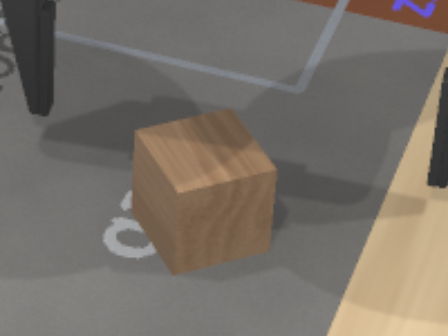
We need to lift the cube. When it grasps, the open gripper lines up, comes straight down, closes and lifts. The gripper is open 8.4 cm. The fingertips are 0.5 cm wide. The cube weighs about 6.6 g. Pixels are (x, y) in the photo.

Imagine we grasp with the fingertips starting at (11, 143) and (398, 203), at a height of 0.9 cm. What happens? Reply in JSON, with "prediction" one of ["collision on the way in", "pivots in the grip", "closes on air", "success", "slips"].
{"prediction": "slips"}
